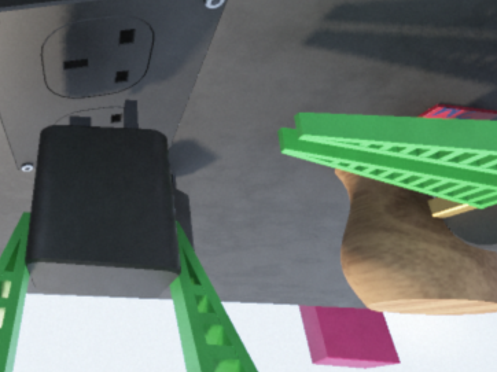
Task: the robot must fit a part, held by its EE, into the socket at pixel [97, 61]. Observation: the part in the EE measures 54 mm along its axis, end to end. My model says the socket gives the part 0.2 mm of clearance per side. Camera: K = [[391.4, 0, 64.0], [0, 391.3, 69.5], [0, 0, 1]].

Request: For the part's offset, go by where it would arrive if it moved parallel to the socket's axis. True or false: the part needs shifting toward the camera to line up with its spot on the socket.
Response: True

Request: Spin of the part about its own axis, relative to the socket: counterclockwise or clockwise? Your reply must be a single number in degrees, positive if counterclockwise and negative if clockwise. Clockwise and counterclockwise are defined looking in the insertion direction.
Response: -1

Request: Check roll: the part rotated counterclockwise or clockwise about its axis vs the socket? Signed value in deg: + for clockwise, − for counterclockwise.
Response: 1

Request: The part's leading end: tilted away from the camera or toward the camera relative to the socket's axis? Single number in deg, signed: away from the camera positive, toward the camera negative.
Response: 3

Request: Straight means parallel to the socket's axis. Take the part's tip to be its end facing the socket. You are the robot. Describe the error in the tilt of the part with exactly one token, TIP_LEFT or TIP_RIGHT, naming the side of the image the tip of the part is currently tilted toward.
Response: TIP_RIGHT
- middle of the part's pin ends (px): (100, 119)
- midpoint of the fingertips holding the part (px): (99, 229)
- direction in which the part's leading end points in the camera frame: [0.07, -0.78, 0.62]
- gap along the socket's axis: 1.1 cm
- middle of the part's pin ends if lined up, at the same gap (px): (103, 88)
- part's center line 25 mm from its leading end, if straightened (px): (114, 184)
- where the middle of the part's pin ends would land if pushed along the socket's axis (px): (95, 93)
